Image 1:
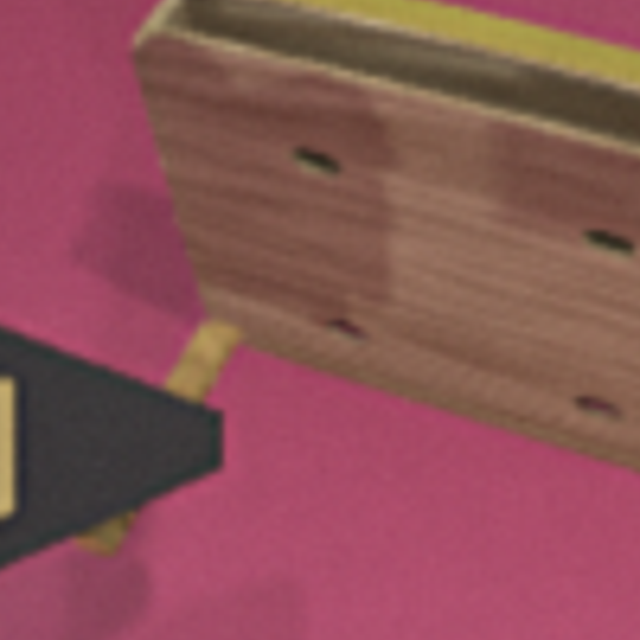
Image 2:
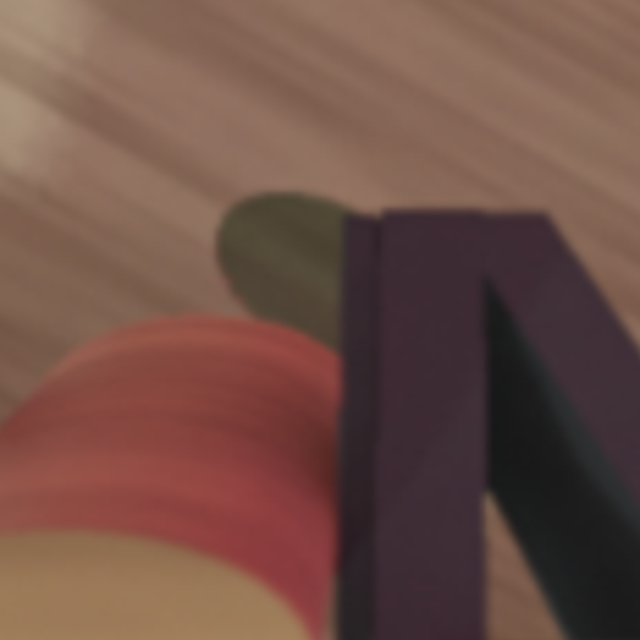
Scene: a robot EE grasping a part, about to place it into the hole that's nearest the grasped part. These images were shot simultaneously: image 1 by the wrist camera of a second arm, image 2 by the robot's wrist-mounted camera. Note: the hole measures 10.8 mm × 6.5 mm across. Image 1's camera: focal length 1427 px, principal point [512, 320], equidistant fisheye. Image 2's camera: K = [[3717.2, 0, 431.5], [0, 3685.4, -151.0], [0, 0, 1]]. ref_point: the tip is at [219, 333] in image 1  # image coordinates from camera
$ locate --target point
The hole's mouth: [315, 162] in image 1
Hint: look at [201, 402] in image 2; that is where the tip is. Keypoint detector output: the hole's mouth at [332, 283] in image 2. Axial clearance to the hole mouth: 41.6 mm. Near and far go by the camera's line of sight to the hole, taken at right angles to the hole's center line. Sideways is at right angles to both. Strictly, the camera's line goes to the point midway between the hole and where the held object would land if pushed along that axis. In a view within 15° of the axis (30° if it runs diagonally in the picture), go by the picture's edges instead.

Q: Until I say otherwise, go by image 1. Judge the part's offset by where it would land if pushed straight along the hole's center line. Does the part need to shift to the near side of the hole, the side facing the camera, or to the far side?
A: far
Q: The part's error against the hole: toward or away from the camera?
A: Toward
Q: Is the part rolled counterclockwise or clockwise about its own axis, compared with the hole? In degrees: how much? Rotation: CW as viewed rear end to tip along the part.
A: counterclockwise, 30.0 degrees
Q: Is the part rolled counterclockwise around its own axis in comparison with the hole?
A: yes
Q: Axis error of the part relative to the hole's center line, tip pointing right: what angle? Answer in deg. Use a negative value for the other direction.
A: 0.0
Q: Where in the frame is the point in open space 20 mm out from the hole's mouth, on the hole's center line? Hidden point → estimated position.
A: [265, 241]
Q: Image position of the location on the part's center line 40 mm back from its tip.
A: [103, 529]
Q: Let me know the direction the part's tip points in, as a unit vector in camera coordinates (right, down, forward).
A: [0.36, -0.75, 0.55]
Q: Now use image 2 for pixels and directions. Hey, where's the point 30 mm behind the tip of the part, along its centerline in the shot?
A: [118, 560]
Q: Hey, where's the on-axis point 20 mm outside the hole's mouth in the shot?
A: [318, 331]
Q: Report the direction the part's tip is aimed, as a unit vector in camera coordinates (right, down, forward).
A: [0.00, 0.03, 1.00]
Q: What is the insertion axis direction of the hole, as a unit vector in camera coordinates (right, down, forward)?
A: [0.00, 0.03, 1.00]
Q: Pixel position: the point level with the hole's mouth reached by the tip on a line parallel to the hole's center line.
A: [263, 284]
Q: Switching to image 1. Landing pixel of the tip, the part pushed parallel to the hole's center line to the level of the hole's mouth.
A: [326, 160]
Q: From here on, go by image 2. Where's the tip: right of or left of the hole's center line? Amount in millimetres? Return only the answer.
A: left, 2.9 mm
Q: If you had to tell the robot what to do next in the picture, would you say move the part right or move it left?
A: I'd say move it right.
